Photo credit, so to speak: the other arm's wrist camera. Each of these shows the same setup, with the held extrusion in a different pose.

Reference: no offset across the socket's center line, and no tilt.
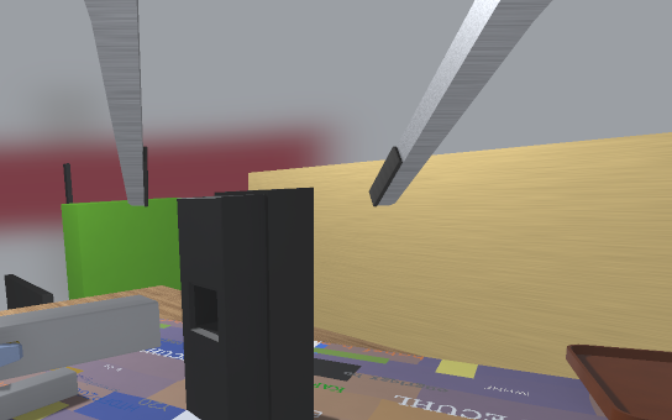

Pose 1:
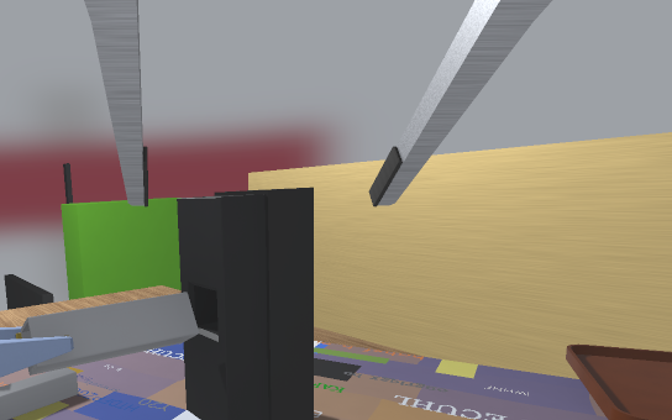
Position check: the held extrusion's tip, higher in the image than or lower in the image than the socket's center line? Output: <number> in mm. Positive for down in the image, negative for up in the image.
2.0
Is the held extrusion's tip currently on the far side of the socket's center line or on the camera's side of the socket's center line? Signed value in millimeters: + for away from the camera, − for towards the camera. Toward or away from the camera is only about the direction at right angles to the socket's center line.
4.9
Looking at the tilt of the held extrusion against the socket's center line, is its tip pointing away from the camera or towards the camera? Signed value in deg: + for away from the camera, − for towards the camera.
0
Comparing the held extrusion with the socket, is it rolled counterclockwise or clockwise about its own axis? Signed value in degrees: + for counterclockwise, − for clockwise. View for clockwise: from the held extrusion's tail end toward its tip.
28
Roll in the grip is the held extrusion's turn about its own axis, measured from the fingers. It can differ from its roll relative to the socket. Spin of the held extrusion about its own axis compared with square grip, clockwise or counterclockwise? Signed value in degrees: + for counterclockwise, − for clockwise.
22
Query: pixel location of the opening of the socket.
(202, 310)

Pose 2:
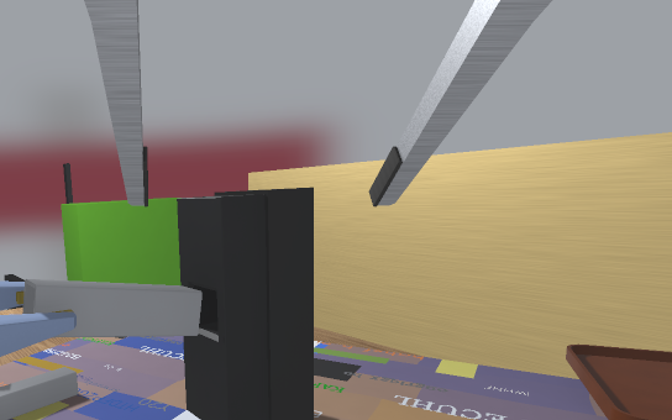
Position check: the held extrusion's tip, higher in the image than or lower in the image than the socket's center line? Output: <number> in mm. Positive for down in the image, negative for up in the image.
-1.2
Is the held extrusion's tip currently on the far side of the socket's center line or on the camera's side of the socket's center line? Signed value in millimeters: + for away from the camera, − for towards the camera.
-2.1
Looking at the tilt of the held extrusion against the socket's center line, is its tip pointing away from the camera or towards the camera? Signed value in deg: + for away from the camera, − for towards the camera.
2
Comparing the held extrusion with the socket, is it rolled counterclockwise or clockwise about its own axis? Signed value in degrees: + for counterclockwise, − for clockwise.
0
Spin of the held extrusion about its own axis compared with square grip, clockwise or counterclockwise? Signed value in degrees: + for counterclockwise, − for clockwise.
13
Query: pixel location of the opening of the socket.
(202, 310)

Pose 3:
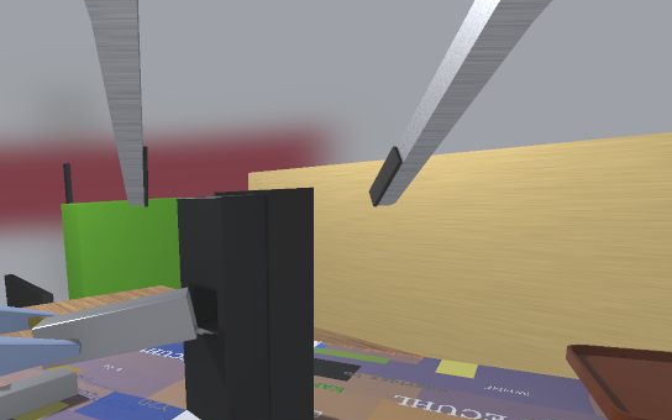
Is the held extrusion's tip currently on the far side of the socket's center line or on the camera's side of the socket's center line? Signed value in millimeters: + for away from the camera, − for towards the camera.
-2.3
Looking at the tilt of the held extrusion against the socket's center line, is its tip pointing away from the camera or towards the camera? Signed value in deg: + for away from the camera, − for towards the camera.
-35
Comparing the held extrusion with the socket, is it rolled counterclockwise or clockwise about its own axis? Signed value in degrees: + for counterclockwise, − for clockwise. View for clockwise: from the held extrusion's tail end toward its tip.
2
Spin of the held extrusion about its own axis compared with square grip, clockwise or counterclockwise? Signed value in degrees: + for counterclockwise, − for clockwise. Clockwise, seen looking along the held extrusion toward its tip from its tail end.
16
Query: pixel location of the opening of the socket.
(202, 310)

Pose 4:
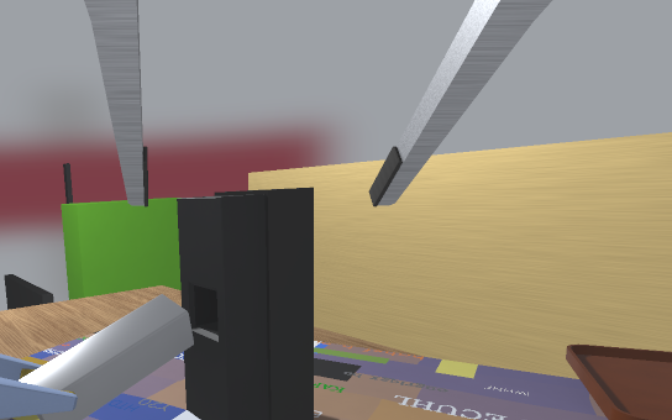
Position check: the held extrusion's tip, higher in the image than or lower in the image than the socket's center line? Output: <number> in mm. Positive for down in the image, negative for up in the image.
1.9
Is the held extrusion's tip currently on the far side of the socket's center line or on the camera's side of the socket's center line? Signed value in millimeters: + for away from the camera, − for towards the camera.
0.6
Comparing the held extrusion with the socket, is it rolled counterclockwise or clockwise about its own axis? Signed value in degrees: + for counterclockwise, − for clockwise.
-18
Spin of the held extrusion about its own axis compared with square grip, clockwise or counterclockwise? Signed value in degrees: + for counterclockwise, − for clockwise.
-20
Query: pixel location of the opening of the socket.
(202, 310)

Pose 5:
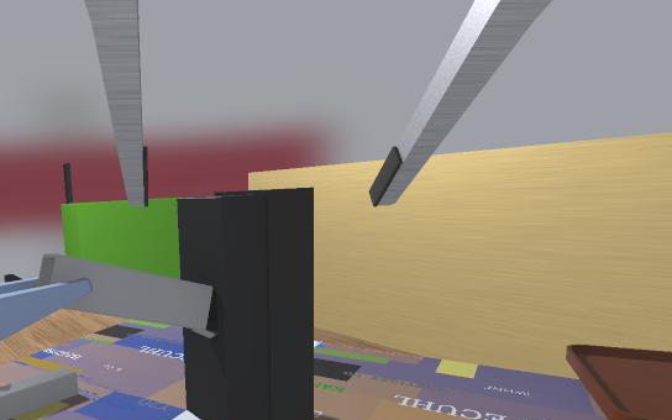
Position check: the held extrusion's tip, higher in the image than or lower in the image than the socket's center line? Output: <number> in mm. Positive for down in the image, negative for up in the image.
-2.2
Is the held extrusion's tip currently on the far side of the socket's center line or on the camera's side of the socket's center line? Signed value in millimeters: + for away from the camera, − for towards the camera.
-1.3
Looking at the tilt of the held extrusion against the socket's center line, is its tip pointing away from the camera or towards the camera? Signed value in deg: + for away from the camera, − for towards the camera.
5
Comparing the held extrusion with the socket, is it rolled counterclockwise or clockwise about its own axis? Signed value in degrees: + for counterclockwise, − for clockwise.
5
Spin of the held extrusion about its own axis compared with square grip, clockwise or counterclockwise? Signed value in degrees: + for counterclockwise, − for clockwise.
2
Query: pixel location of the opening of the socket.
(202, 310)

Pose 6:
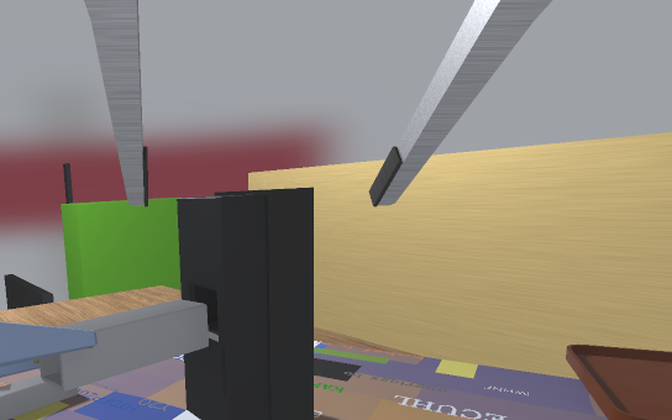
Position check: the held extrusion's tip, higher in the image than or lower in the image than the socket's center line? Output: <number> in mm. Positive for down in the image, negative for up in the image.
4.7
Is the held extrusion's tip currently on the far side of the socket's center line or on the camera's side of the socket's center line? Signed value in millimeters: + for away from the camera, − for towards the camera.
2.1
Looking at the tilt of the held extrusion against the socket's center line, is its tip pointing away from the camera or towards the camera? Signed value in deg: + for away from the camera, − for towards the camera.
10
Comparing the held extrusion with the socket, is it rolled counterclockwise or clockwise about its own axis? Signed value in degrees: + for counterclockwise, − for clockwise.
1
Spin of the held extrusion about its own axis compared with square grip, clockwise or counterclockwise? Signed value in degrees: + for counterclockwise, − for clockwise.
-24
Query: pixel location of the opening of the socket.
(202, 310)

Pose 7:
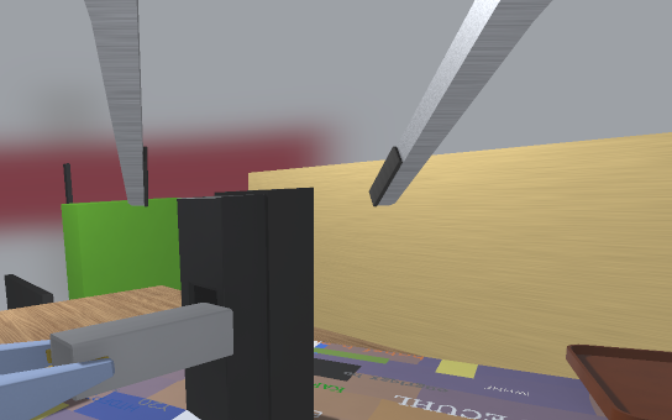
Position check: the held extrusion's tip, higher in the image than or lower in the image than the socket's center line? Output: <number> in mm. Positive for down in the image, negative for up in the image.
9.0
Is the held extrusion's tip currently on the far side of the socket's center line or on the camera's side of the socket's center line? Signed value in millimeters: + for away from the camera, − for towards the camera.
-14.6
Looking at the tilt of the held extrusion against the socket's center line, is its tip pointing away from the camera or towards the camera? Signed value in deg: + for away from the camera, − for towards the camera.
7
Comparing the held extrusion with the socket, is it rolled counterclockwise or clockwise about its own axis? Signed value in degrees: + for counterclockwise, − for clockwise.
0
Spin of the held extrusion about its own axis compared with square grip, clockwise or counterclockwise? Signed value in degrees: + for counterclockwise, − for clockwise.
0
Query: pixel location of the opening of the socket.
(202, 310)
